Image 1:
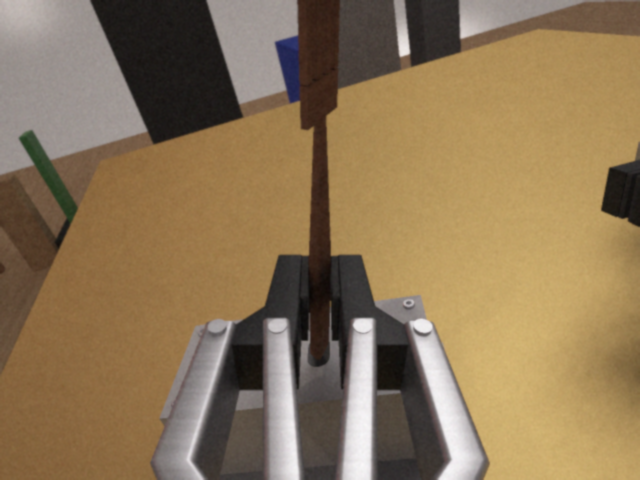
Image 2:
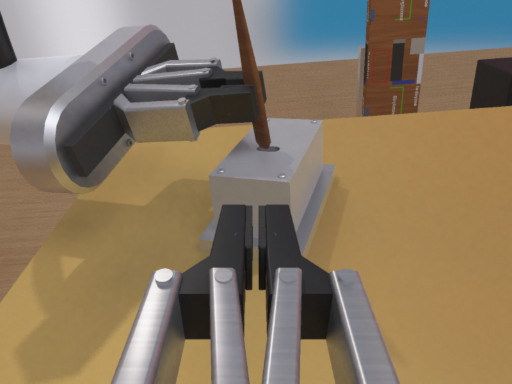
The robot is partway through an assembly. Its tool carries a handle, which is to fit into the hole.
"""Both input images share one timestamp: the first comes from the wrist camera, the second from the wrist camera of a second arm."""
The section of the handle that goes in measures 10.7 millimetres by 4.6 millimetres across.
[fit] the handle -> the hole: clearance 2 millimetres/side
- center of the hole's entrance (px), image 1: [318, 351]
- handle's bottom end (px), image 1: [319, 353]
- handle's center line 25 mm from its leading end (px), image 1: [319, 303]
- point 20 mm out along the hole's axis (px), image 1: [306, 312]
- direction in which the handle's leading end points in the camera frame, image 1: [0.00, 0.82, 0.58]
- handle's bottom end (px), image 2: [264, 146]
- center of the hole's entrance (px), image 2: [268, 148]
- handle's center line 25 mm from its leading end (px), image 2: [257, 111]
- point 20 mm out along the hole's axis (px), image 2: [266, 117]
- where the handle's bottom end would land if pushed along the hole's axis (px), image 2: [264, 149]
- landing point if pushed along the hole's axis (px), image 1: [320, 355]
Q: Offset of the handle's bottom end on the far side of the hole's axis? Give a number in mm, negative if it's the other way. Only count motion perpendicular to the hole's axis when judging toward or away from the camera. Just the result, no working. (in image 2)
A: -0.1
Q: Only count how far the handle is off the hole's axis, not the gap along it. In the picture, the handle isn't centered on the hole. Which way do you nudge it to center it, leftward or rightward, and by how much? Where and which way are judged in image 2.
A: Rightward, 2.3 mm
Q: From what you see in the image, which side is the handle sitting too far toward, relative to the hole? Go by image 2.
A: The left
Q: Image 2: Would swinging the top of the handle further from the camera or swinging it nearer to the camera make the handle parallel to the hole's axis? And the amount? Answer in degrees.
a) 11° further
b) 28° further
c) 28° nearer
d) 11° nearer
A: a
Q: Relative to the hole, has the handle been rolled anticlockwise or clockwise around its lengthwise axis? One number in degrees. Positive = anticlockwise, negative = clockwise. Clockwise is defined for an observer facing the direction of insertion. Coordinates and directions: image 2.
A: -22
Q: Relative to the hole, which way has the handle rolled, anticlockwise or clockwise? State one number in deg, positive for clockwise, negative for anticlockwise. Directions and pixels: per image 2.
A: 22
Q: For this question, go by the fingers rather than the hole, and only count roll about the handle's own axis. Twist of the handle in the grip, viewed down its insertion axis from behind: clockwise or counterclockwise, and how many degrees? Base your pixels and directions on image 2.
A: Clockwise 24°
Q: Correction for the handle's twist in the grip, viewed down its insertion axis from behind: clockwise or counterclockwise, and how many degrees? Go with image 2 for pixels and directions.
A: Counterclockwise 24°
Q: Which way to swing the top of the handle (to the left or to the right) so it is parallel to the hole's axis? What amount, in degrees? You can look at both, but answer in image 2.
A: right, 6°
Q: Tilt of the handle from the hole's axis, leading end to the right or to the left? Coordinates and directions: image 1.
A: left
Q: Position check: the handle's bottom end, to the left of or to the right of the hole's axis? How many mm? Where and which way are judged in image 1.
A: right, 0.2 mm
